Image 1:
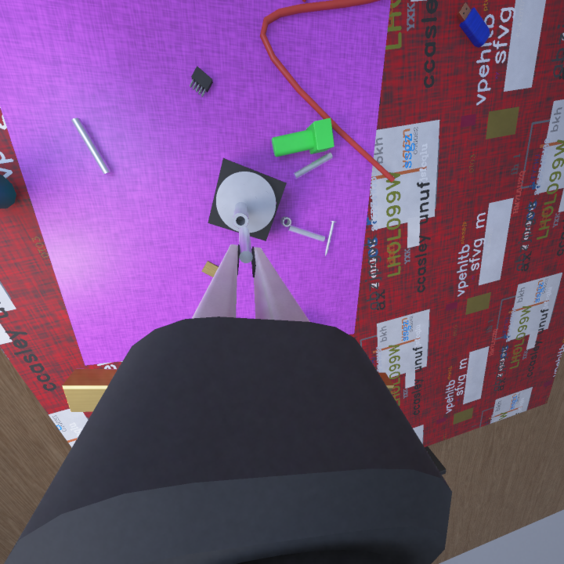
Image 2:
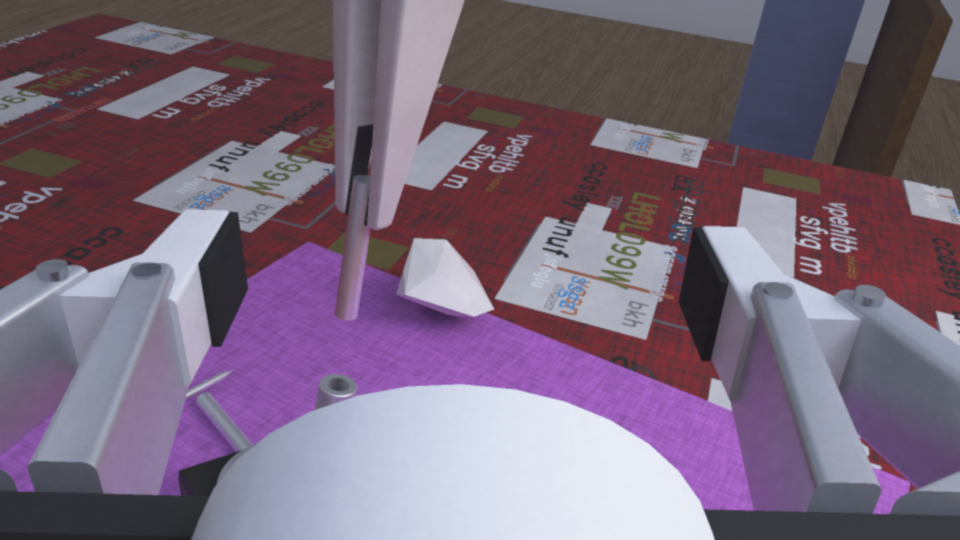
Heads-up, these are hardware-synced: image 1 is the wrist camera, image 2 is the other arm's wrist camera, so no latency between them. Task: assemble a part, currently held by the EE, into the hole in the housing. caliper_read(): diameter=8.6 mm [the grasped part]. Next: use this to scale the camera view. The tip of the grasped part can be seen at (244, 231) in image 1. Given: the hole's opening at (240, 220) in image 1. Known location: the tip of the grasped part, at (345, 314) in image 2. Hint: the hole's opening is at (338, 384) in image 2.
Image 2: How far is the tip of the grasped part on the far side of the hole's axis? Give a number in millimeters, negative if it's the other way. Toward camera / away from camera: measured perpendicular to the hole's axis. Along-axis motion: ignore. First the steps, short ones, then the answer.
Image 2: leading end at (345, 314), hole at (338, 384)
Image 1: leading end at (244, 231), hole at (240, 220)
Let g be the gap along the axis, d the offset away from image 2's camera, and s the offset to the right in image 2
s ≈ -1.7 mm
In image 2 it looks 26.3 mm out along the axis: 0.82 g + 0.57 d = 26.3
In image 1 it looks 3.2 mm across the axis (right is positive): 0.61 d - 0.79 s = 3.2
Solving: g = 30.0 mm, d = 3.0 mm
Answer: 3.0

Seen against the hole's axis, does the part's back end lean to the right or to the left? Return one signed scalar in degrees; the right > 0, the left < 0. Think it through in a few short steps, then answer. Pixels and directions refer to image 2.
Leading end at (345, 314)
50 mm back along its center line: (363, 192)
If it were straight, that would be at (366, 193)
The difference has a component of 2.7 px to the left
At about 2.86 px/mm, that's 2.7 / 2.86 = 0.9 mm
Its back end leans asin(0.9 / 50) = 1° that way, so its leading end points to the right
Answer: -1

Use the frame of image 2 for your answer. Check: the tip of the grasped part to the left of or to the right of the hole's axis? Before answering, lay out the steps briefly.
Leading end at (345, 314), hole at (338, 384)
Gap along the axis ≈ 30.0 mm
Pushed straight in, it lands at (334, 379)
Its miss has a component of 4.5 px to the left
Scale that way ≈ 2.56 px/mm
Offset = 4.5 / 2.56 = 1.8 mm
Answer: Left
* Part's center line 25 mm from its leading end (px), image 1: (244, 241)
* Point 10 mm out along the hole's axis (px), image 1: (240, 223)
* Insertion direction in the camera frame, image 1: [-0.14, -0.48, 0.87]
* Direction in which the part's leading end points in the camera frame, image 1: [-0.16, -0.48, 0.87]
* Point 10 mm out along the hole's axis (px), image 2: (342, 363)
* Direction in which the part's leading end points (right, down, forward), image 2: [-0.20, 0.89, 0.42]
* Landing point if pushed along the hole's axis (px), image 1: (244, 222)
